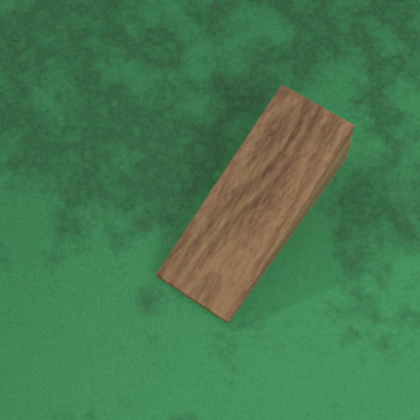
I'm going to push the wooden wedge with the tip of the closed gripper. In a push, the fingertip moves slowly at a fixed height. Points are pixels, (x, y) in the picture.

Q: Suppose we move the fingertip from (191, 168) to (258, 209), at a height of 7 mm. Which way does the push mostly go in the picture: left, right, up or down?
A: right

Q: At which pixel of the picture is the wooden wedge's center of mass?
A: (272, 182)

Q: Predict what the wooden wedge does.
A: It slides, and turns counterclockwise by about 35° (seen from above).
